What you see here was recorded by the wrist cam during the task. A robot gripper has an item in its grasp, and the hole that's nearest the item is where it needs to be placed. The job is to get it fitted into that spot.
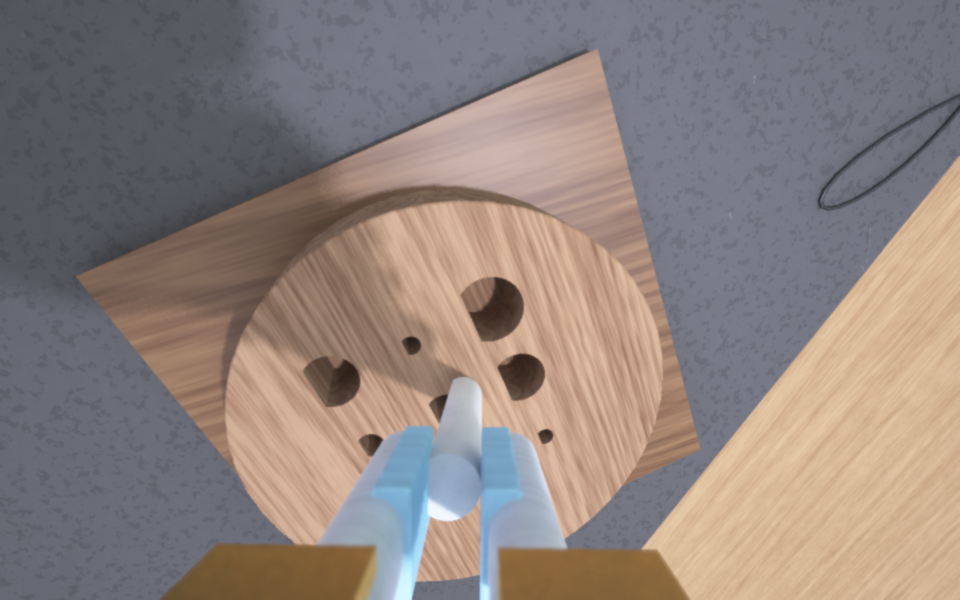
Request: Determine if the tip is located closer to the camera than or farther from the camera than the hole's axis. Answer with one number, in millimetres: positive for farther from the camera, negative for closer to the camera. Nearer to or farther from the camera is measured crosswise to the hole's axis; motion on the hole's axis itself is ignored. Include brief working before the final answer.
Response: Tip at (463, 395), hole at (445, 411)
Gap along the axis ≈ 3.2 mm
Pushed straight in, it lands at (462, 391)
Its miss has a component of 15.1 px closer to the camera
Scale that way ≈ 1.84 px/mm
Offset = 15.1 / 1.84 = 8.2 mm
Final answer: -8.2
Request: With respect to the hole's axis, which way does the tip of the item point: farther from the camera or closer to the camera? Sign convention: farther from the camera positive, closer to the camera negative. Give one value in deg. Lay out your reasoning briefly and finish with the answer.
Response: Tip at (463, 395)
50 mm back along its center line: (457, 428)
If it were straight, that would be at (484, 469)
The difference has a component of 40.4 px closer to the camera
At about 2.3 px/mm, that's 40.4 / 2.3 = 17.6 mm
Its rear end leans asin(17.6 / 50) = 21° that way, so its tip points farther from the camera
Final answer: 21
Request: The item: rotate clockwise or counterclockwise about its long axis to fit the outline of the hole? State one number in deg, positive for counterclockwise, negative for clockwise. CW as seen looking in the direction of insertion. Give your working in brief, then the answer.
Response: Across its tip, its midline runs from (448, 394) to (477, 395)
Matched to the hole, that would run from (450, 400) to (476, 389)
So it's rolled about 24° clockwise
Final answer: 24
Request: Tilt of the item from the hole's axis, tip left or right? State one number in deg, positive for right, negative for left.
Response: 7
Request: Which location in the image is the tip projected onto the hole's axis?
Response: (446, 415)
